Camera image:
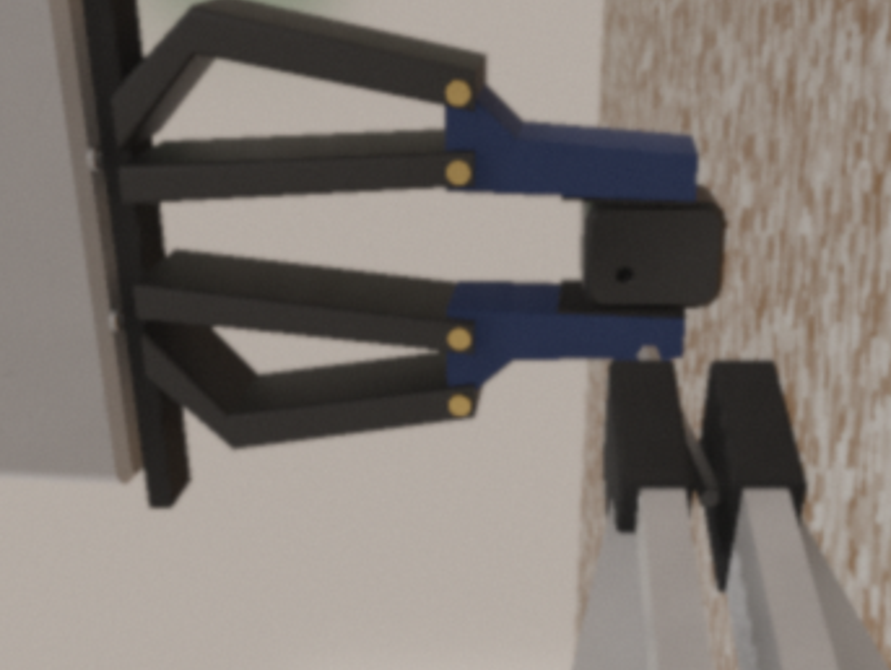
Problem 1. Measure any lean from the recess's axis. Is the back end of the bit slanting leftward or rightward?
It slants rightward.
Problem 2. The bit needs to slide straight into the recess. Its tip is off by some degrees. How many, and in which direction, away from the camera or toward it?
11 degrees, toward the camera.
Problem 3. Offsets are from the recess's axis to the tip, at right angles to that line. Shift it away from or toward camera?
Away
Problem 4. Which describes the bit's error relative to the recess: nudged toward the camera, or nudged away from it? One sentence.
It's nudged toward the camera.
